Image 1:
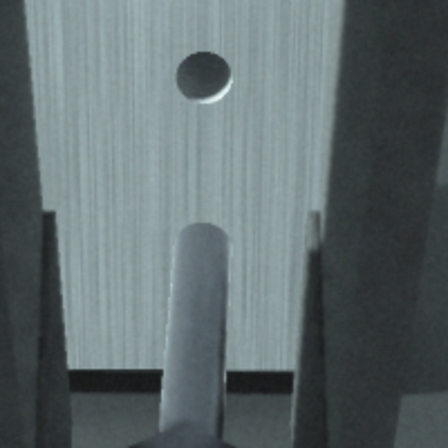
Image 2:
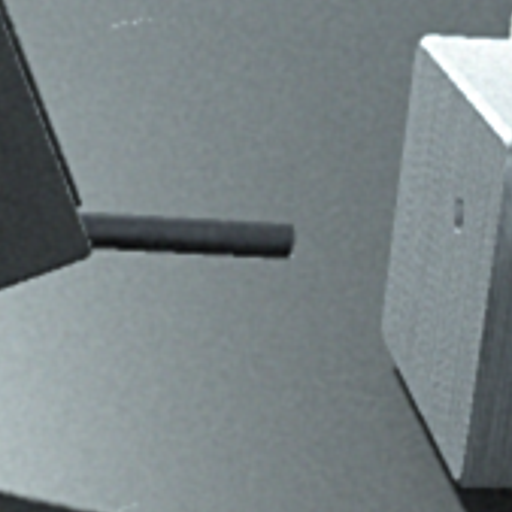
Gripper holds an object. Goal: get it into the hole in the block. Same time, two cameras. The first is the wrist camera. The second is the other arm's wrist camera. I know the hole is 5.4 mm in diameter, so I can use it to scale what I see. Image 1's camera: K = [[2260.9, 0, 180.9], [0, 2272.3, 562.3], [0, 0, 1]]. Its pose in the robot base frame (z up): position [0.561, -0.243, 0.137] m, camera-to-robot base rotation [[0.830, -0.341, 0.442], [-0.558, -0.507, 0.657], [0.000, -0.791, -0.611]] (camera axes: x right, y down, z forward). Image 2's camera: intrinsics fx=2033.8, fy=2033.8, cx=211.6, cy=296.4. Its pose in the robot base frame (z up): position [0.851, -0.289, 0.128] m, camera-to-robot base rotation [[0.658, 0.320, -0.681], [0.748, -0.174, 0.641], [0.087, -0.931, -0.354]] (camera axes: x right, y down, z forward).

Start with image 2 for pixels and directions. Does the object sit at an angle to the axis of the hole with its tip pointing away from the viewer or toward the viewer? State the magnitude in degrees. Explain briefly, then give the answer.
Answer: If it were straight, the object would be seen about 80° from end-on
It's seen about 81° from end-on
Its rear end leans 81 - 80 = 1° away from the viewer, so its tip points toward the viewer
Answer: 1 deg toward
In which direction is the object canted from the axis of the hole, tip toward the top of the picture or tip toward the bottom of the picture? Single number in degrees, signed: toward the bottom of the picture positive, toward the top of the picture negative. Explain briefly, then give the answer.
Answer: Tip at (292, 241)
20 mm back along its center line: (150, 233)
If it were straight, that would be at (150, 235)
The difference has a component of 1.3 px toward the top of the picture
At about 7.21 px/mm, that's 1.3 / 7.21 = 0.2 mm
Its rear end leans asin(0.2 / 20) = 1° that way, so its tip points toward the bottom of the picture
Answer: 1
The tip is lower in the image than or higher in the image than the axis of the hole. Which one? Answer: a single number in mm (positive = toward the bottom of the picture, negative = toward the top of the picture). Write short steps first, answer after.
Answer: Tip at (292, 241), hole at (458, 214)
Gap along the axis ≈ 23.3 mm
Pushed straight in, it lands at (454, 248)
Its miss has a component of 34.2 px toward the bottom of the picture
Scale that way ≈ 7.09 px/mm
Offset = 34.2 / 7.09 = 4.8 mm
Answer: 4.8
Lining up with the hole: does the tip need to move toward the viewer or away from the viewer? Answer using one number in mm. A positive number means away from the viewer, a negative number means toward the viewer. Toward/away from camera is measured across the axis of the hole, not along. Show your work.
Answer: Image 2: tip at (292, 241), hole at (458, 214)
Image 1: tip at (202, 245), hole at (203, 77)
Let g be the gap along the axis, d the offset away from image 2's camera, and s the offset downward in image 2
s ≈ 4.8 mm
In image 2 it looks 22.9 mm out along the axis: 0.97 g + 0.26 d = 22.9
In image 1 it looks 0.1 mm across the axis (right is positive): -0.95 d + 0.33 s = 0.1
Solving: g = 23.2 mm, d = 1.6 mm
Answer: -1.6
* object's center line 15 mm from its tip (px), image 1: (197, 334)
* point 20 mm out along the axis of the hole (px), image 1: (202, 176)
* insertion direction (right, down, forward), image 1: [0.01, -0.61, 0.79]
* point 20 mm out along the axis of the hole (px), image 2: (319, 207)
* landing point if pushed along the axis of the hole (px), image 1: (204, 125)
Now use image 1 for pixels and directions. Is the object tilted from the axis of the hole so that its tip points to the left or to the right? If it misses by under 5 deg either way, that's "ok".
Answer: ok
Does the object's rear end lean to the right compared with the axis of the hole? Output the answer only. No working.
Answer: no
